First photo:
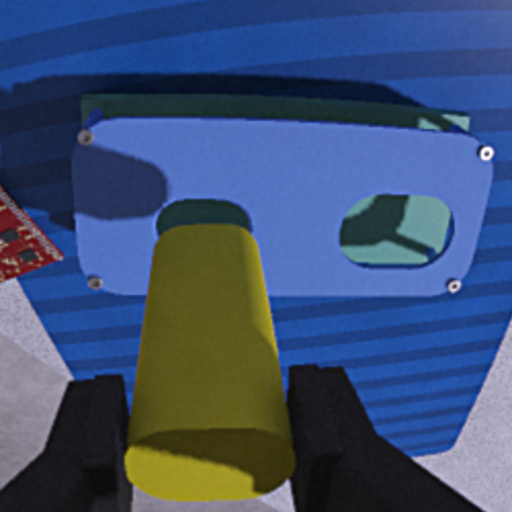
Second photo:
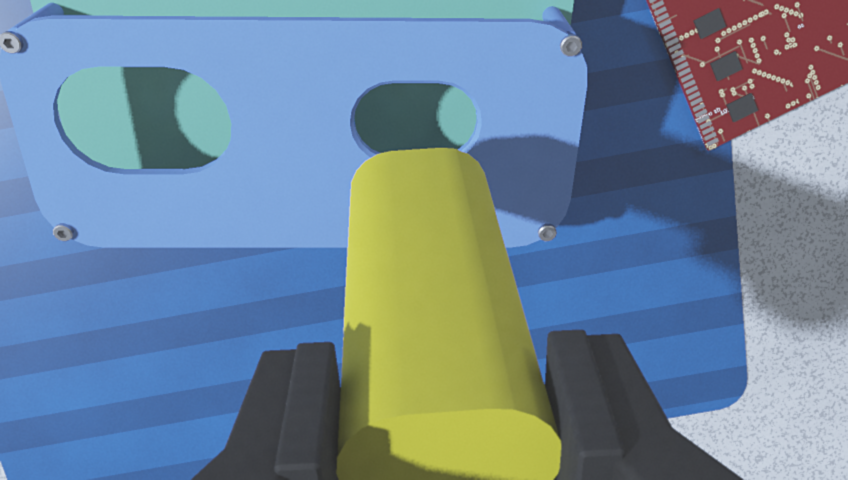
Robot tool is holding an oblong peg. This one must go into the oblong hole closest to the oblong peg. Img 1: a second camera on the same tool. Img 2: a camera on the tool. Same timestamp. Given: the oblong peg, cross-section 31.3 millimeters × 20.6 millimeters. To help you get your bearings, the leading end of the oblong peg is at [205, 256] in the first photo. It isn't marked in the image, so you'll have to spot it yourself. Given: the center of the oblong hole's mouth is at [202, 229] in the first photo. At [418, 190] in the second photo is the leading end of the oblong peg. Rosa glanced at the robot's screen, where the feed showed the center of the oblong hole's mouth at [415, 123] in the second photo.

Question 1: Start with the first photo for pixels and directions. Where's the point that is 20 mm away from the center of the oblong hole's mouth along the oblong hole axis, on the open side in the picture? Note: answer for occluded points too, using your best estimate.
[204, 257]

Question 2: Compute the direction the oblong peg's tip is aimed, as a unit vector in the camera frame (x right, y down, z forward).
[0.02, -0.53, 0.85]

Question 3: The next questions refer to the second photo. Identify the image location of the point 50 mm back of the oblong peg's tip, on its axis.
[434, 329]

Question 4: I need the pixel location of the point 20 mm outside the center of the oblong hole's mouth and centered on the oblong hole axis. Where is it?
[417, 158]

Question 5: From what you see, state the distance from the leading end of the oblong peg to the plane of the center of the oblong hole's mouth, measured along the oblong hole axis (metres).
0.027 m

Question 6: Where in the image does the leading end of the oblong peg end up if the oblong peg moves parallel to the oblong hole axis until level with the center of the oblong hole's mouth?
[415, 139]

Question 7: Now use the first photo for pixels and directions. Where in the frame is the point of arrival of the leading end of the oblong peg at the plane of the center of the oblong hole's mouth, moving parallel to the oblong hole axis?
[202, 216]

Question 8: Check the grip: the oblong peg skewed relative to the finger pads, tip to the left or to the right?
Right

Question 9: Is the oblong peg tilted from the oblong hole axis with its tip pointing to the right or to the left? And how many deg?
Right, 1.6°

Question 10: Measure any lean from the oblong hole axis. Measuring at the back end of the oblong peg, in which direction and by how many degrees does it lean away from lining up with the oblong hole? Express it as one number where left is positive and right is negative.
+1.6°

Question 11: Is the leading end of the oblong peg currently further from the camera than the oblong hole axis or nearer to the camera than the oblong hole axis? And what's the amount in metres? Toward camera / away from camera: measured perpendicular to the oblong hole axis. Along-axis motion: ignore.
Nearer, 0.005 m

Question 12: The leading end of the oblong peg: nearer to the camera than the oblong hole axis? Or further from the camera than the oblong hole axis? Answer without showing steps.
Nearer

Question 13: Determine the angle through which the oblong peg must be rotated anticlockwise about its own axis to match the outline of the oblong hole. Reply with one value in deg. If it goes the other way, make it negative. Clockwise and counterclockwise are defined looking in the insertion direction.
-3.7

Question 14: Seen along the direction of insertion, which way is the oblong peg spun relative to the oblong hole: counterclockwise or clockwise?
It's spun counterclockwise.
